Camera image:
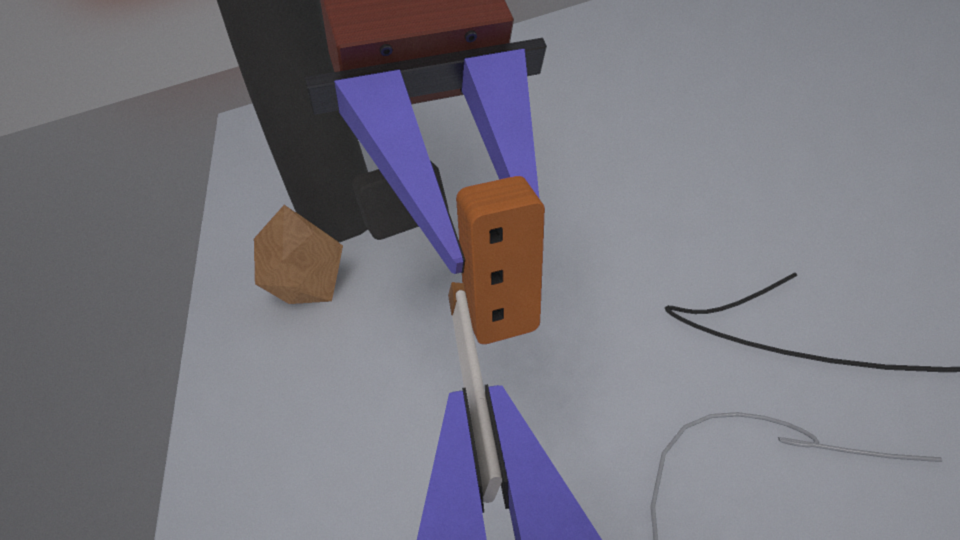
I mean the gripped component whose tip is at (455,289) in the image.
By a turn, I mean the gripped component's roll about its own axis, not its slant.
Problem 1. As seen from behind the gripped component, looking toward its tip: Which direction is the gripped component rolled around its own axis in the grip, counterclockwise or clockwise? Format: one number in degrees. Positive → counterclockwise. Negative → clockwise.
-16.8
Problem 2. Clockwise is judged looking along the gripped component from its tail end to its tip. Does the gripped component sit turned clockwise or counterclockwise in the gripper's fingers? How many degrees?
Clockwise, 16.8°
